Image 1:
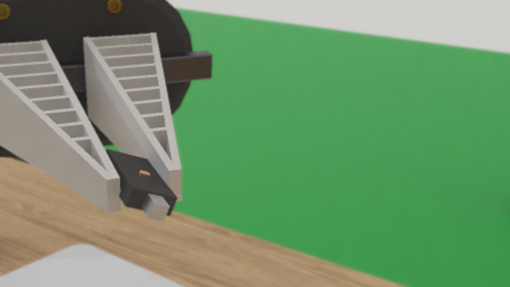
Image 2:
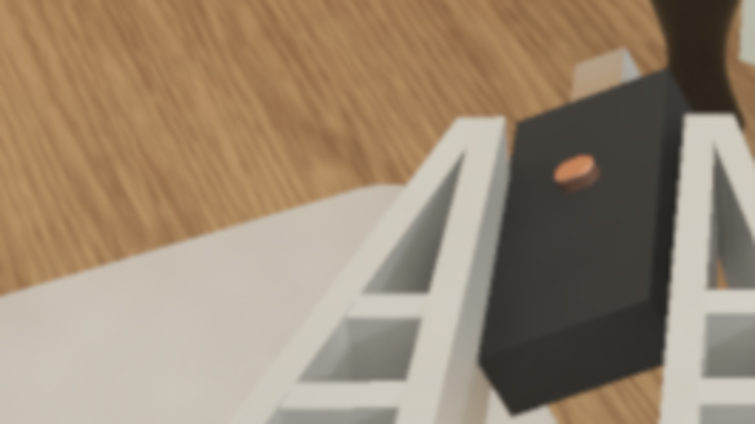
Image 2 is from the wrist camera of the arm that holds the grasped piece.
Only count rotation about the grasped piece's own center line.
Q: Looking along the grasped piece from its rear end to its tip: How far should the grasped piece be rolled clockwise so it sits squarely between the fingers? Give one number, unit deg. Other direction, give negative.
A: 23
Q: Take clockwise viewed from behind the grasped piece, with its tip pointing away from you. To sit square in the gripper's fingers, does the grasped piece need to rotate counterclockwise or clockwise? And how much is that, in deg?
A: Clockwise, 23 deg
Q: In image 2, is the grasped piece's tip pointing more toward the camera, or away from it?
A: Away
